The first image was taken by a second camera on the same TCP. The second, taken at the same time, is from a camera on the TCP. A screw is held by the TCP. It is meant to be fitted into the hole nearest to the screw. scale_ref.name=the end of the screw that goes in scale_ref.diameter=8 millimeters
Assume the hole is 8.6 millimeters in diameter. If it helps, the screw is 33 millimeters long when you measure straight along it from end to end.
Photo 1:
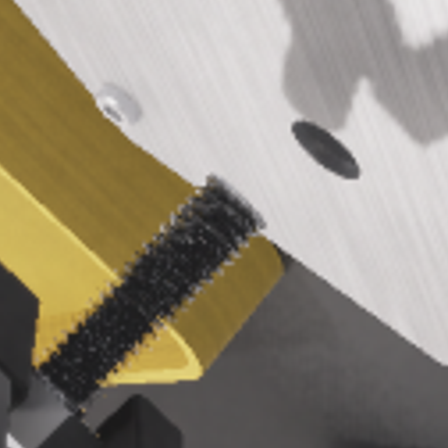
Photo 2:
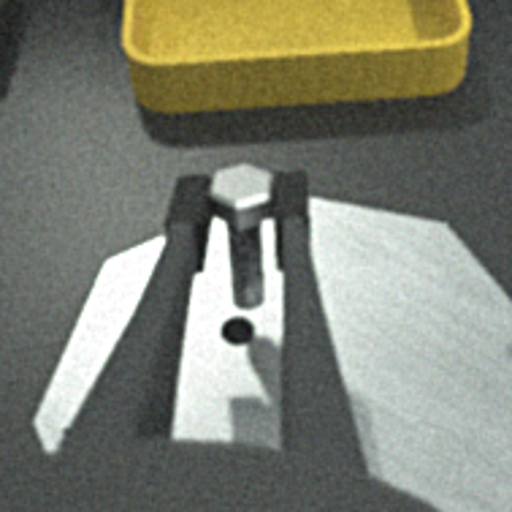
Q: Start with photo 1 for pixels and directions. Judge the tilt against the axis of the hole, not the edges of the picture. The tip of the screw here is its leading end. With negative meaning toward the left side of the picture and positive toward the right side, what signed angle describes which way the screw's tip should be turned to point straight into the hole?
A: -4°
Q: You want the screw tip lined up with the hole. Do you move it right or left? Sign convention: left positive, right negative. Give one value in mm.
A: -3.6
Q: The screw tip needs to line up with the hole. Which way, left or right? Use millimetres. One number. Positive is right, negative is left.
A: +3.6
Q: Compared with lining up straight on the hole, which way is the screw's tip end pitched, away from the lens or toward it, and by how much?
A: Toward the lens, 12°
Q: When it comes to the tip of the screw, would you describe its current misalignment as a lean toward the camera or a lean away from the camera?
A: Toward
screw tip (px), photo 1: (239, 198)
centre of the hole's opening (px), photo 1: (325, 150)
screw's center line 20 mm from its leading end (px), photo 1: (98, 345)
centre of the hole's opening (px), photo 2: (237, 330)
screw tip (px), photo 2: (248, 300)
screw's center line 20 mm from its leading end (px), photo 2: (244, 231)
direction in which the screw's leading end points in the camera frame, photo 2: [-0.01, 0.83, 0.55]
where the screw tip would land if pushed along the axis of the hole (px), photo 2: (251, 322)
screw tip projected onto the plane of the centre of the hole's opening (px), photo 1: (295, 130)
